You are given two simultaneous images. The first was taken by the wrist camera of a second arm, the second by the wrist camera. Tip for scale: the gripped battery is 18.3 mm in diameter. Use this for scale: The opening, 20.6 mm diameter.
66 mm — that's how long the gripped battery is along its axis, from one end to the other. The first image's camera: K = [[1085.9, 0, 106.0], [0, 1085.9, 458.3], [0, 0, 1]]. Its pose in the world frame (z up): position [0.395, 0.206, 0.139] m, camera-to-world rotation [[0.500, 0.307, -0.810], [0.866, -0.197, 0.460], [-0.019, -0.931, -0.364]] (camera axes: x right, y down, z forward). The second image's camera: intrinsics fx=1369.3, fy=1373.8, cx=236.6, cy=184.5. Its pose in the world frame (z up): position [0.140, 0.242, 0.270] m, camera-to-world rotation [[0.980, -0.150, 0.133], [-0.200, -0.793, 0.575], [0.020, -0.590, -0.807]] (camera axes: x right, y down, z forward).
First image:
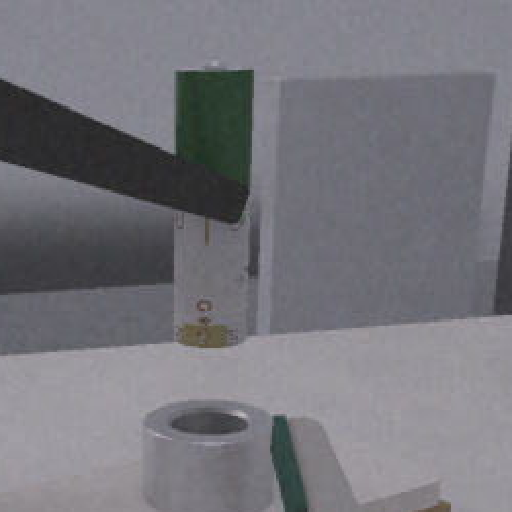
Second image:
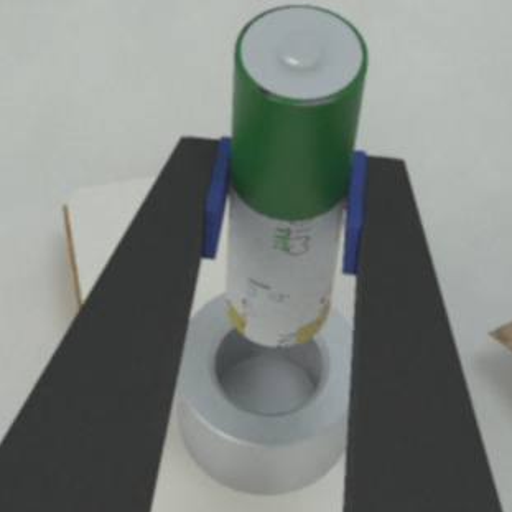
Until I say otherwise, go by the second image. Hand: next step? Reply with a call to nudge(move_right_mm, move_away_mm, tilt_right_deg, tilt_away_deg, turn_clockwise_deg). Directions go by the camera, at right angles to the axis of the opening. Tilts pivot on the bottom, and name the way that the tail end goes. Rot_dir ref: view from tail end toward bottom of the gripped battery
nudge(-0.6, 0.5, 0, 0, 0)
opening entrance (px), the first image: [209, 420]
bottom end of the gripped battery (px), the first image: [209, 339]
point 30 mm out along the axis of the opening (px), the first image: [211, 308]
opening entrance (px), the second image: [269, 361]
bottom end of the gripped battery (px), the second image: [277, 302]
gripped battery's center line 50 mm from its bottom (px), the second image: [294, 121]
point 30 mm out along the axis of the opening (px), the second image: [275, 274]
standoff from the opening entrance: 22.1 mm
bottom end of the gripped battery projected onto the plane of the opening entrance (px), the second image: [272, 363]
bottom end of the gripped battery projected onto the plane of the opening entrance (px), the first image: [208, 421]
